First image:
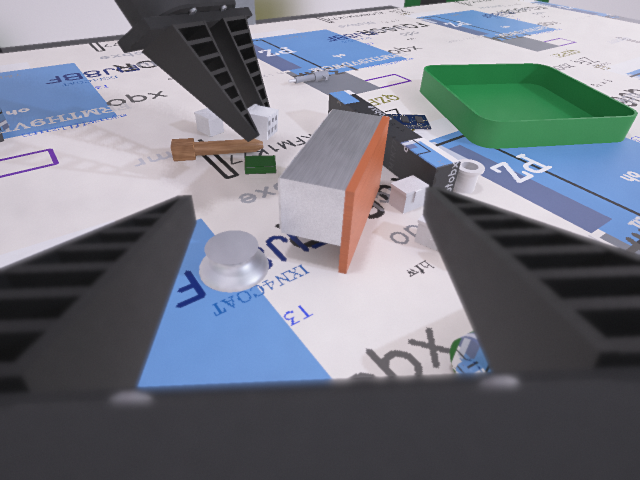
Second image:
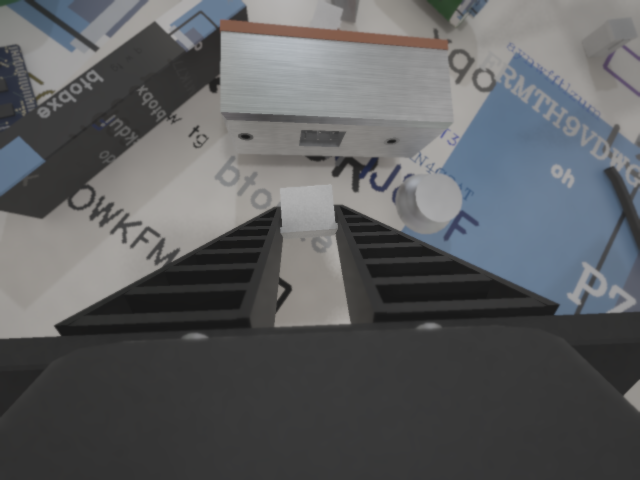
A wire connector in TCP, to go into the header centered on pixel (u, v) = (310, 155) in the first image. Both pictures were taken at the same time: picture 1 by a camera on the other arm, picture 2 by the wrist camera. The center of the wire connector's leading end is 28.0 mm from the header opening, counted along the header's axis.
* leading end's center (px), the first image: (273, 124)
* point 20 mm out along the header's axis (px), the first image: (280, 149)
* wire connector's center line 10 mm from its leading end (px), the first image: (258, 121)
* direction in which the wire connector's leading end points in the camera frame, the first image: [0.96, 0.23, -0.14]
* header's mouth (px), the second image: (321, 139)
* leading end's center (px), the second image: (306, 192)
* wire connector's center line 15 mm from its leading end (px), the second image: (309, 230)
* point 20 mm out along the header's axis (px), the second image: (323, 182)
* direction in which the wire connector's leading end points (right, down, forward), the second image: [-0.08, -0.98, 0.16]
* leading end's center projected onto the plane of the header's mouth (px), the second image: (304, 124)
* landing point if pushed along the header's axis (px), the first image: (315, 131)
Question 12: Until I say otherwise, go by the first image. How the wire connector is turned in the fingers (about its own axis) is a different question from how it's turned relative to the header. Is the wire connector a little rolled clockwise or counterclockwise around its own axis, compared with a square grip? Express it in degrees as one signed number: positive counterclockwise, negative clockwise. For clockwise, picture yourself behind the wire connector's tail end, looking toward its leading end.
0
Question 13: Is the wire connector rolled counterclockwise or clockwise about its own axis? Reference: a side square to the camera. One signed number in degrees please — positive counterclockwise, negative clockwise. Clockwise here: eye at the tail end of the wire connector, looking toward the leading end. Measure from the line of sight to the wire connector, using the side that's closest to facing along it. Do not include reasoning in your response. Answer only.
-20
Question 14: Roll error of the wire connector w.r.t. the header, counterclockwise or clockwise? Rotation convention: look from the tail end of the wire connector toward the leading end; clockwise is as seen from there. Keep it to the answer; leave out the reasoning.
counterclockwise
